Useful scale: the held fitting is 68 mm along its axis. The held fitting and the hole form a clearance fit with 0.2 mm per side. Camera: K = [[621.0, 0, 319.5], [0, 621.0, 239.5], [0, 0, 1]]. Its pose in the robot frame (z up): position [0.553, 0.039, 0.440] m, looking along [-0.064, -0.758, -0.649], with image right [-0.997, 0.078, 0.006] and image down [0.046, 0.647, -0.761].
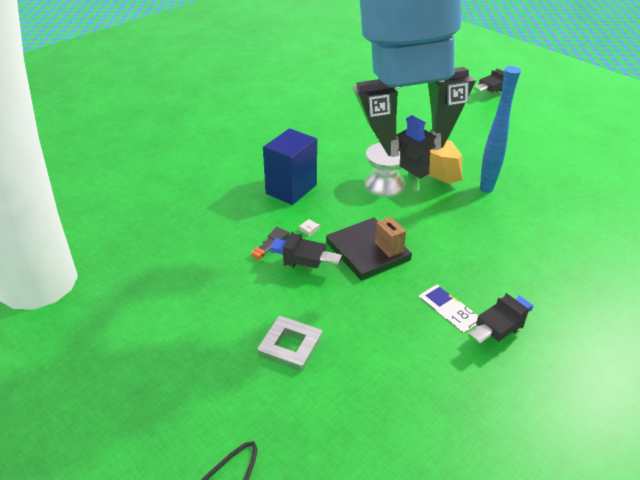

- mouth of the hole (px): (391, 226)
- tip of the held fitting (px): (413, 187)
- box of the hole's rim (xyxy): [386, 222, 396, 230]
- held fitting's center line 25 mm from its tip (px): (414, 163)
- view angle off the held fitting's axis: 51.8 degrees
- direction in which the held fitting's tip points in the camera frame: [0.08, 0.73, 0.68]
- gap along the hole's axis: 61.8 mm
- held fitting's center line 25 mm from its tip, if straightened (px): (416, 163)
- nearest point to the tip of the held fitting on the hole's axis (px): (396, 173)
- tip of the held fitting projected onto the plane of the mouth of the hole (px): (407, 240)

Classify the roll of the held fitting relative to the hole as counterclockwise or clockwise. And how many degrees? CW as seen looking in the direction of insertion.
Can't tell exactly from this view: somewhere between 0.0 degrees and 28.0 degrees counterclockwise. I'd look again from closer, or from another side.

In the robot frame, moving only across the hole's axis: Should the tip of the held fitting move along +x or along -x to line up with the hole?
+x

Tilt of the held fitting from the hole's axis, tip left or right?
right

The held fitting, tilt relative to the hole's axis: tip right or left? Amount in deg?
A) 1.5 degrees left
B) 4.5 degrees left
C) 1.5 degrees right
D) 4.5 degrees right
D

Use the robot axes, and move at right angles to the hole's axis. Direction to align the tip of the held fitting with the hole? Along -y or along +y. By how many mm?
21.5 mm -y

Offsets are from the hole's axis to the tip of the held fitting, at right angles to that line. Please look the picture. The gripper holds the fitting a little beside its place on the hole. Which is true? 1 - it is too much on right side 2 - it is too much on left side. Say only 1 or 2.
1

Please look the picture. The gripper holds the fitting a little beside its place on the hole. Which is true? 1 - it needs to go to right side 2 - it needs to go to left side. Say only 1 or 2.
2

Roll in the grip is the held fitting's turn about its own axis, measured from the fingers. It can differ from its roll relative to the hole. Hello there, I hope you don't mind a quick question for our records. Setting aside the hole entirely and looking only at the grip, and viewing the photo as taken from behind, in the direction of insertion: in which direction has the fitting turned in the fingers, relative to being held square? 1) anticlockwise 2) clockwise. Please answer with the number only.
1

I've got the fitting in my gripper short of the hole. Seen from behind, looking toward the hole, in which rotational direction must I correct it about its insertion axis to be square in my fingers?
Clockwise

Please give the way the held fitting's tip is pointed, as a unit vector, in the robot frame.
[-0.09, -0.04, -1.00]

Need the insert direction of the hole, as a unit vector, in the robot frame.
[0.00, 0.00, -1.00]

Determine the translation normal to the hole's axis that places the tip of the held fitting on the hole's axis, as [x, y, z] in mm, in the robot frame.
[11.4, -21.5, 0.0]

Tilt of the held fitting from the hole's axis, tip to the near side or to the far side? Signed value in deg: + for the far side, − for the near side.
3.2

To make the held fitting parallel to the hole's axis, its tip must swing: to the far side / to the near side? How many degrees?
3.2 degrees to the near side

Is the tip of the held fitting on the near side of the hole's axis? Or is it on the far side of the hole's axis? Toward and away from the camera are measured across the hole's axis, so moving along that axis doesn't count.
near side
